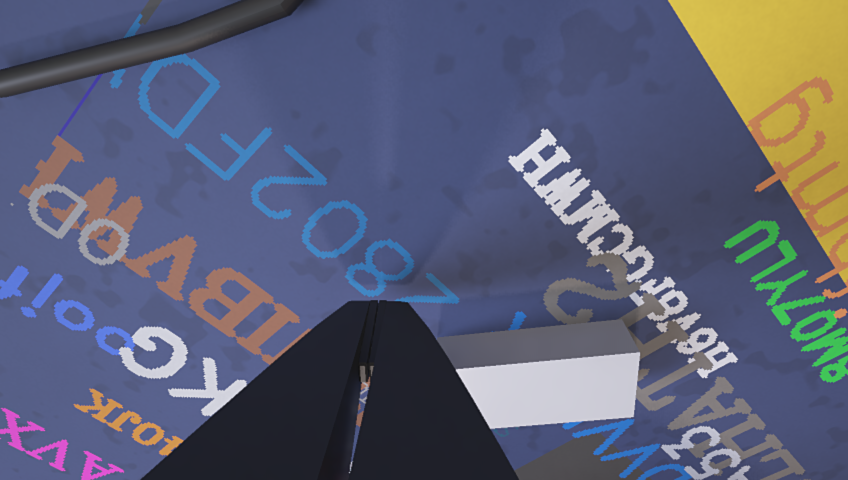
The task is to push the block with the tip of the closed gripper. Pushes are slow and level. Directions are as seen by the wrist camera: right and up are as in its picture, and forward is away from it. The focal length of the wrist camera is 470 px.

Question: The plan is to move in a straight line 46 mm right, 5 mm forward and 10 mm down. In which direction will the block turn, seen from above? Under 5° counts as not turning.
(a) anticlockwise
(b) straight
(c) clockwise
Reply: c

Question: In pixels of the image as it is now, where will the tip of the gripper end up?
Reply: (577, 349)

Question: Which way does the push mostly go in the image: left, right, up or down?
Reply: right
